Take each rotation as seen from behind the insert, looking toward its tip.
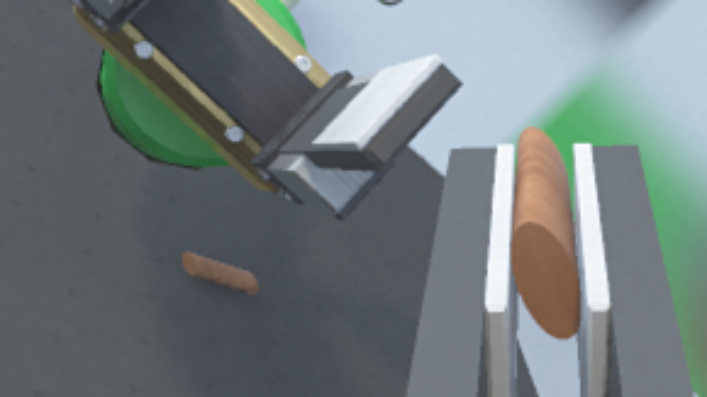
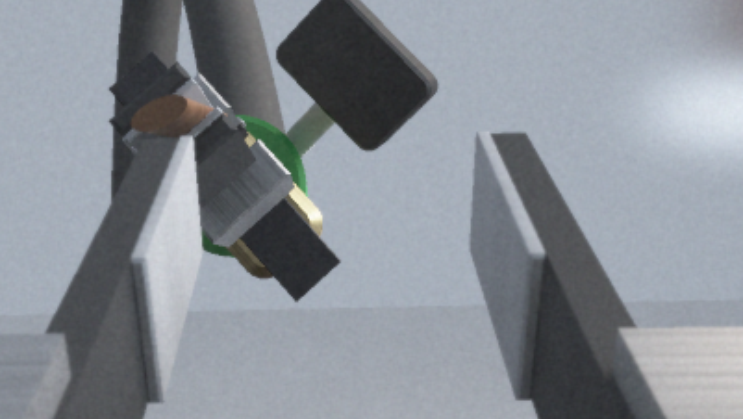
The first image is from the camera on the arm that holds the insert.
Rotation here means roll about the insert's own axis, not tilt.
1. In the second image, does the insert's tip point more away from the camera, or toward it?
Toward

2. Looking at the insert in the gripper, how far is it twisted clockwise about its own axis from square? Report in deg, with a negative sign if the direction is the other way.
-18
